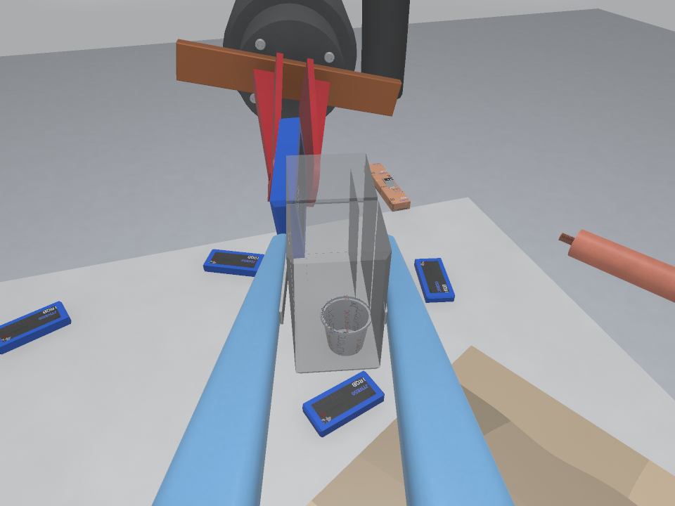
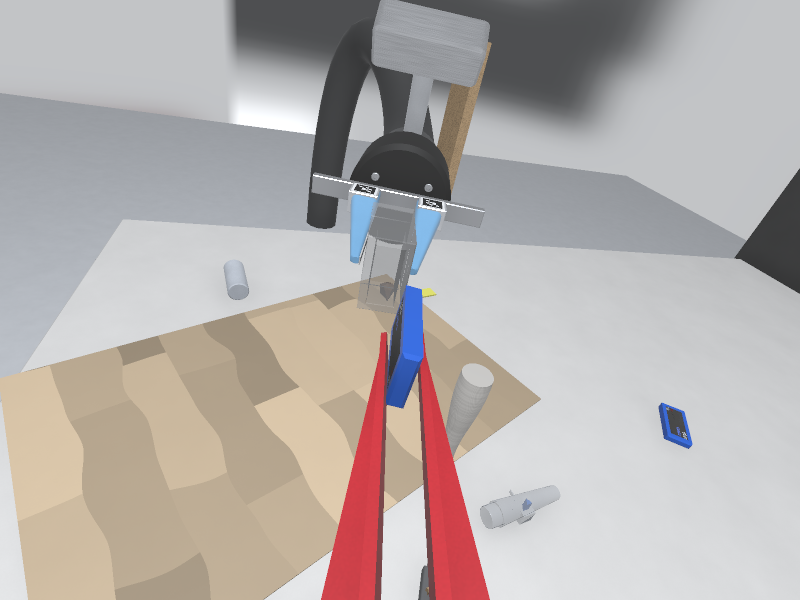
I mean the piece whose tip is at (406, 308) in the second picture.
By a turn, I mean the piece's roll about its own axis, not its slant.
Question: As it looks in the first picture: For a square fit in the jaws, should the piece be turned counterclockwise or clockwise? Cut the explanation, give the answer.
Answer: clockwise

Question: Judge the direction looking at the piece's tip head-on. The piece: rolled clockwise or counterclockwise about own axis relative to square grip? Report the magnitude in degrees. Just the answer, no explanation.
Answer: counterclockwise, 17°

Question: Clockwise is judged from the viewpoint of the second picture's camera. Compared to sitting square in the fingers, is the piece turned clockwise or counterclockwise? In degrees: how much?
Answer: clockwise, 17°
